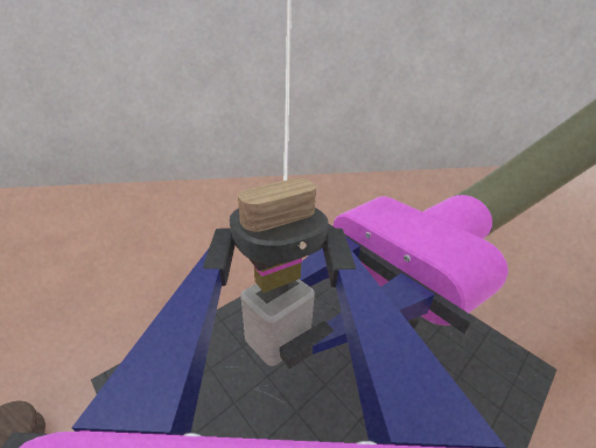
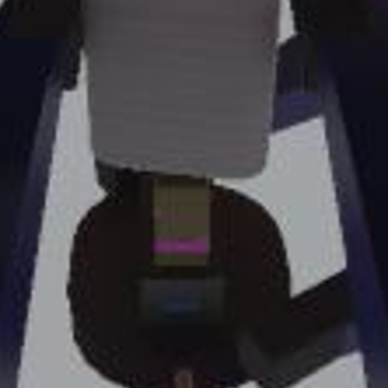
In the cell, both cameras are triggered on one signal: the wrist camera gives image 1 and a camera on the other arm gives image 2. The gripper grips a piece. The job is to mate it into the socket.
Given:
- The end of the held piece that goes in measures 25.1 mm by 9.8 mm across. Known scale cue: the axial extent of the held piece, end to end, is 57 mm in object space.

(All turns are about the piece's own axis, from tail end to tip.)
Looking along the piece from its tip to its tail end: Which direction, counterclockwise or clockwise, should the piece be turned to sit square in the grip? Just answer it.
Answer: counterclockwise
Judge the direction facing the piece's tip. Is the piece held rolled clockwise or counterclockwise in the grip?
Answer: clockwise
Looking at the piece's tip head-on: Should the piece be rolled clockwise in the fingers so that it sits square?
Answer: no
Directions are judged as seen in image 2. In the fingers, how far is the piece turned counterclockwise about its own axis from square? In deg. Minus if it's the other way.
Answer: -30.1
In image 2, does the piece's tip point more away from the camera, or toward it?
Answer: toward
